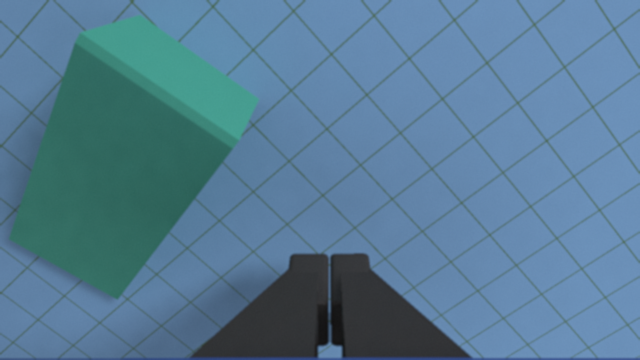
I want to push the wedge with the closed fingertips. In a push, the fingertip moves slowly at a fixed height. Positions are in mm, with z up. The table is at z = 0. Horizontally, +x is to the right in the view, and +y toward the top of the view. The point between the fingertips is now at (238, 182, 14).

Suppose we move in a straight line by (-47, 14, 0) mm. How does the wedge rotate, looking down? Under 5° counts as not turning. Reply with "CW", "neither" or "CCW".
CW

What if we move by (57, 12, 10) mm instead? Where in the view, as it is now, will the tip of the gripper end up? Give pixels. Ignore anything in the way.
(606, 253)
